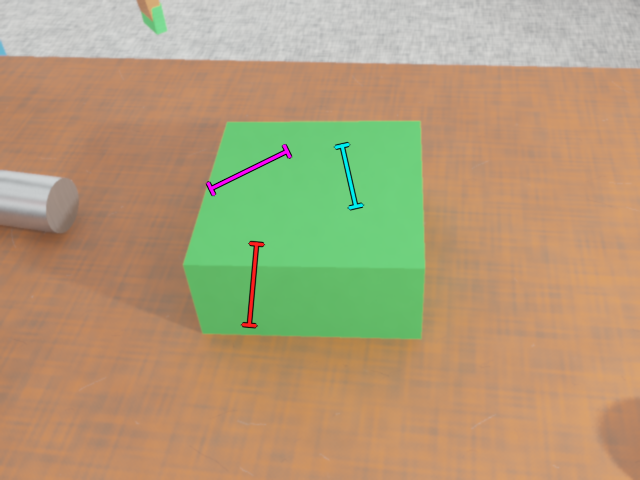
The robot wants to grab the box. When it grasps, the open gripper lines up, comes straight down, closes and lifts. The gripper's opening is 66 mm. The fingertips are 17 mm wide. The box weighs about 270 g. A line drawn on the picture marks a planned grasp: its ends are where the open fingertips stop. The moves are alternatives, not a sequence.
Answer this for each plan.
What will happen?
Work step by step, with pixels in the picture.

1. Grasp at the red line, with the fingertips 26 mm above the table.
Open fingertips: [256, 244] and [249, 325]
Way in: a finger hits the box at [265, 201].
Answer: A finger hits the box on the way in.

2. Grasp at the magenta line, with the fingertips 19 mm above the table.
Open fingertips: [210, 188] and [287, 151]
Way in: clear.
The fingers overlap it by 42 mm from their tips.
They meet a corner or a slope.
That's too steep for friction to hold.
Answer: It slips out as the fingers close.
